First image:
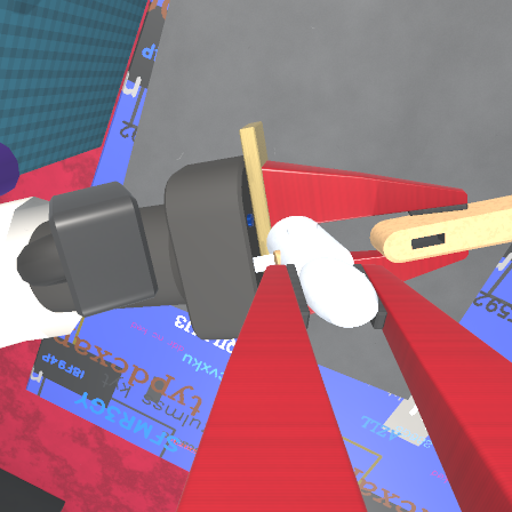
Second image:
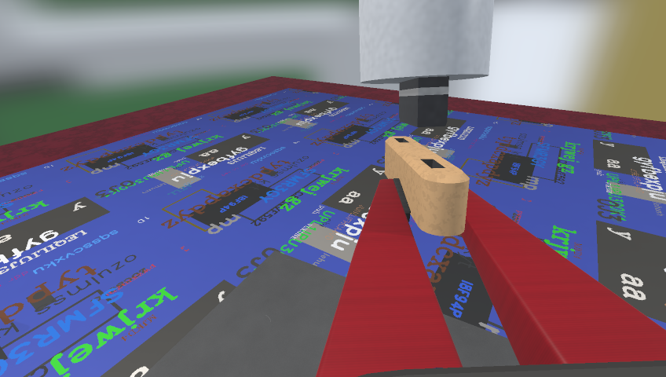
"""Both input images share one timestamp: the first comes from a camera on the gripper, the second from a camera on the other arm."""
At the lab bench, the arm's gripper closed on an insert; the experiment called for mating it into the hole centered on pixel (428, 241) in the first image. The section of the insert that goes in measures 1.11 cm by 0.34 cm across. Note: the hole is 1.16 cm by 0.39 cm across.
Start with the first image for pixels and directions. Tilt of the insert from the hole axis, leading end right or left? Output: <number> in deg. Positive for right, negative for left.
-2
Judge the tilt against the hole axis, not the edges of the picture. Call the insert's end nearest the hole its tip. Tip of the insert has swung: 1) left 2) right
1
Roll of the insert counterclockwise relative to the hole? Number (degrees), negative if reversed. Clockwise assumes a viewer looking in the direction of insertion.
-1
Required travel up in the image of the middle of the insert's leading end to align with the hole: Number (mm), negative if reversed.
-7
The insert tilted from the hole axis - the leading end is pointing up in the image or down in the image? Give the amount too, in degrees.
down, 1 degree
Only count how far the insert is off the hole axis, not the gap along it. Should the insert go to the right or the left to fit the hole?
It should go to the right.
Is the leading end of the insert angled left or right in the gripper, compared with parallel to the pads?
left
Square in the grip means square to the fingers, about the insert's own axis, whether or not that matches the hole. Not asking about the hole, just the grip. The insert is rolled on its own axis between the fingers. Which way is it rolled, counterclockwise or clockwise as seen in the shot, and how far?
Counterclockwise, 11°
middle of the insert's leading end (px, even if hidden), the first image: [290, 235]
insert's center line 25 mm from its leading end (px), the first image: [310, 260]
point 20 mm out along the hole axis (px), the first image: [457, 260]
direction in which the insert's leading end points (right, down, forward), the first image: [-0.03, -0.32, 0.95]
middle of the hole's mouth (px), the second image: [432, 163]
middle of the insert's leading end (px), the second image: [419, 123]
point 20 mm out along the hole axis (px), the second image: [436, 92]
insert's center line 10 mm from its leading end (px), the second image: [421, 40]
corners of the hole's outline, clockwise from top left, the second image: [420, 159], [432, 158], [445, 167], [431, 168]
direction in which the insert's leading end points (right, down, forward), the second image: [0.04, 0.97, 0.25]
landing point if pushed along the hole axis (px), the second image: [413, 243]
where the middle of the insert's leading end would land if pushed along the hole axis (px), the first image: [281, 221]
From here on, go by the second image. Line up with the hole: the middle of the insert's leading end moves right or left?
right
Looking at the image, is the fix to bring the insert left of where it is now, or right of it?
The fix is to bring it right.
